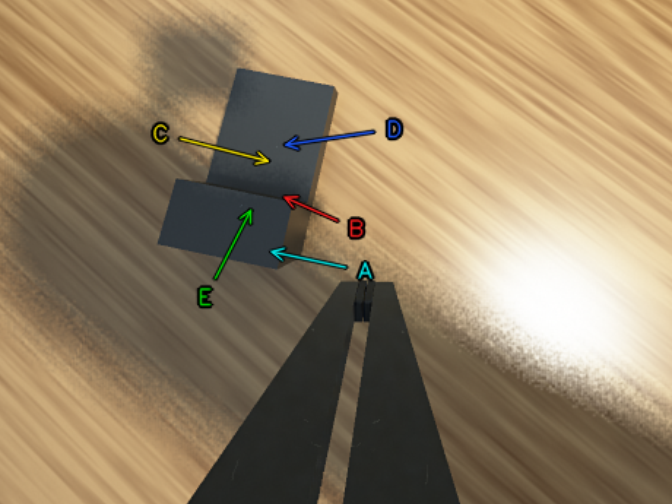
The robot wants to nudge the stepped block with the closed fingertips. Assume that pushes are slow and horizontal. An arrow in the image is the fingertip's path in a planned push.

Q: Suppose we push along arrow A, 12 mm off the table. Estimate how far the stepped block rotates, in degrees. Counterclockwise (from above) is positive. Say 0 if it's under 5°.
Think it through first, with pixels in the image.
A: The push goes from (345, 267) to (271, 251).
In the image, it goes mostly left.
The center of mass is at (257, 183).
The push's line passes below the center of mass.
Pushing left, below the center of mass, turns it clockwise.
Answer: -18
